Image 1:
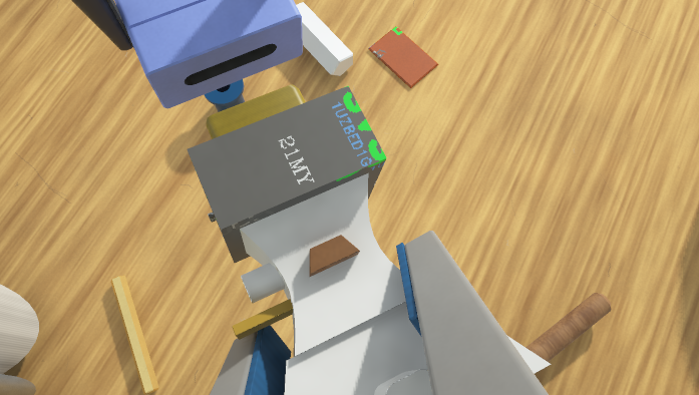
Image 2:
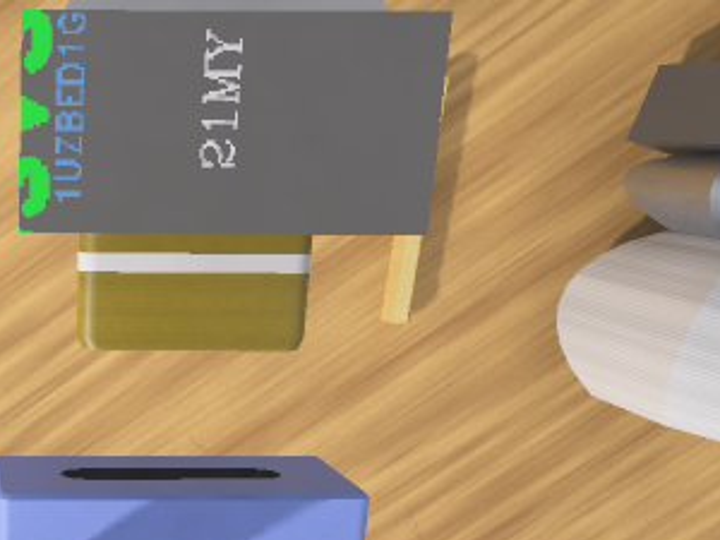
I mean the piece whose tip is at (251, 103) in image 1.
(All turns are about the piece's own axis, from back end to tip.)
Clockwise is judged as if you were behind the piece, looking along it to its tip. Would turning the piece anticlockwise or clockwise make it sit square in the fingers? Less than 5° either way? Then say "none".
anticlockwise
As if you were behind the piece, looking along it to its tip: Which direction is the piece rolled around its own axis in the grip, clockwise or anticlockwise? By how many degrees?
24° clockwise
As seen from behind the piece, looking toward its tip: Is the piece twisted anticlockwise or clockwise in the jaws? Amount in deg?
24° clockwise
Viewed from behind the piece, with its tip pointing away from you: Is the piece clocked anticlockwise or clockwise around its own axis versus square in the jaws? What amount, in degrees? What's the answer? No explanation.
24° clockwise
